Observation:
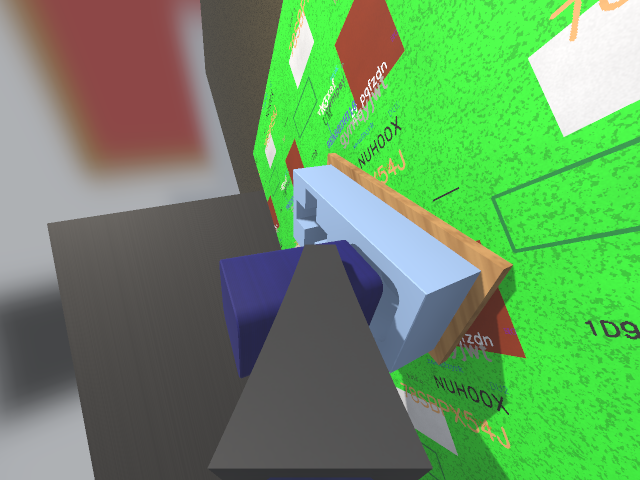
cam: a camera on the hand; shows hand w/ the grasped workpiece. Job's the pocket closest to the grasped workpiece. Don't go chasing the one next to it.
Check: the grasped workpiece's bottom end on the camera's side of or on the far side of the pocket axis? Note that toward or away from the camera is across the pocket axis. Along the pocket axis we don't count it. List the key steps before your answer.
Tip at (353,285), pocket at (365,292)
Gap along the axis ≈ 4.6 mm
Pushed straight in, it lands at (360,282)
Its miss has a component of 1.6 px away from the camera
Scale that way ≈ 0.88 px/mm
Offset = 1.6 / 0.88 = 1.8 mm
Final answer: Far side
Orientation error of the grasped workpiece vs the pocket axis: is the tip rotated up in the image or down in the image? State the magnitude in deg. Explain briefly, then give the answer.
Tip at (353,285)
50 mm back along its center line: (266,308)
If it were straight, that would be at (267,315)
The difference has a component of 7.4 px up in the image
At about 2.12 px/mm, that's 7.4 / 2.12 = 3.5 mm
Its back end leans asin(3.5 / 50) = 4° that way, so its tip points down in the image
Final answer: 4° down
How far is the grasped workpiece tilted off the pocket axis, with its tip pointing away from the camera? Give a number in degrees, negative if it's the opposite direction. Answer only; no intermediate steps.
4
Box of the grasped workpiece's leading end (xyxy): [330, 236, 386, 336]
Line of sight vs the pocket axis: 60°
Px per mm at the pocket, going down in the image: 1.8
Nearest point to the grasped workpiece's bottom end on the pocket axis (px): (358,294)
